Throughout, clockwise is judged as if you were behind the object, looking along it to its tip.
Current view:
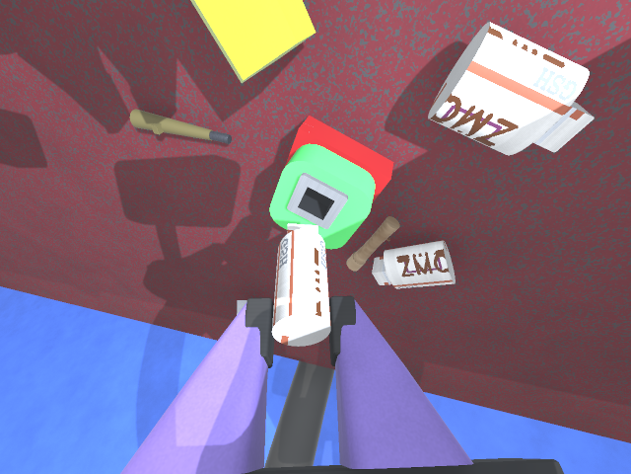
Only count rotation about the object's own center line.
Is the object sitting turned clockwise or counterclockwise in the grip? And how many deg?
Clockwise, 7°
